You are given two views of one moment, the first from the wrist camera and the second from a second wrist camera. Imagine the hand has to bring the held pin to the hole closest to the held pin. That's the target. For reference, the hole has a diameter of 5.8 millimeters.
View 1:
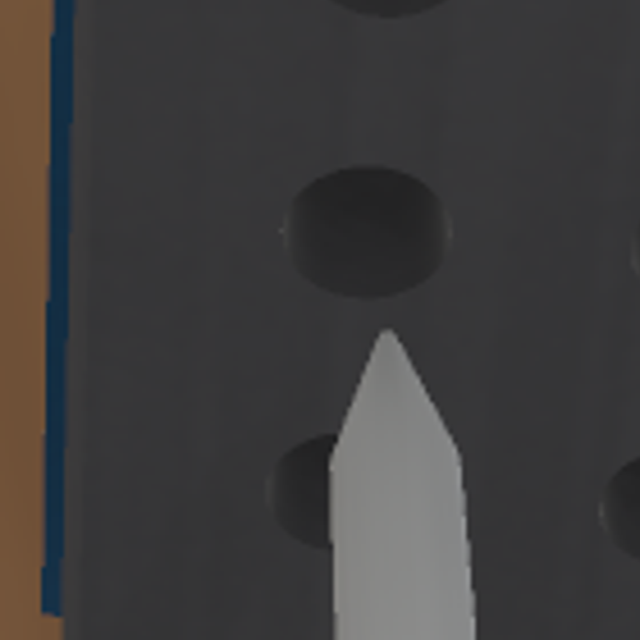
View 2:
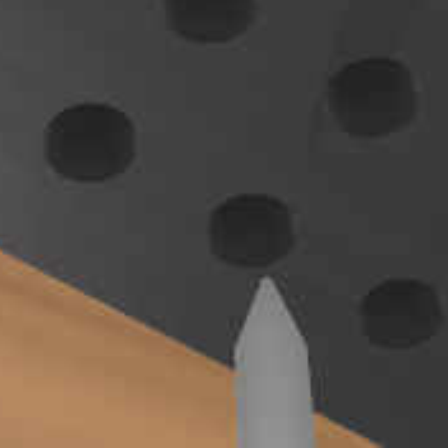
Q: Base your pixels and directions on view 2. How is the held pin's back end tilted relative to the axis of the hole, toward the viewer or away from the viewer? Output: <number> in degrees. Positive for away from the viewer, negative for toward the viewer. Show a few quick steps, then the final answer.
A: If it were straight, the held pin would be seen about 42° from end-on
It's seen about 39° from end-on
Its back end leans 42 - 39 = 3° toward the viewer, so its tip points away from the viewer
So: -3
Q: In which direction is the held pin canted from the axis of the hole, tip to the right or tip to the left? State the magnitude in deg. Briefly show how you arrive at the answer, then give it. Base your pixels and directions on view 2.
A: Tip at (266, 281)
10 mm back along its center line: (274, 407)
If it were straight, that would be at (284, 414)
The difference has a component of 9.3 px to the left
At about 18.97 px/mm, that's 9.3 / 18.97 = 0.5 mm
Its back end leans asin(0.5 / 10) = 3° that way, so its tip points to the right
So: 3 deg right
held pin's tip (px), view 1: (387, 338)
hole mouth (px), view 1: (366, 233)
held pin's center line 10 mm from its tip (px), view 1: (401, 564)
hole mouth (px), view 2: (251, 231)
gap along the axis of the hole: 4.7 mm
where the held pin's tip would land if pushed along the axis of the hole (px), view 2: (259, 226)
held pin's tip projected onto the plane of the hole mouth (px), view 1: (383, 238)
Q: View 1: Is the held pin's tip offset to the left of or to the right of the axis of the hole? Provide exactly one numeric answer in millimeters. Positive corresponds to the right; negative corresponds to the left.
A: +0.6
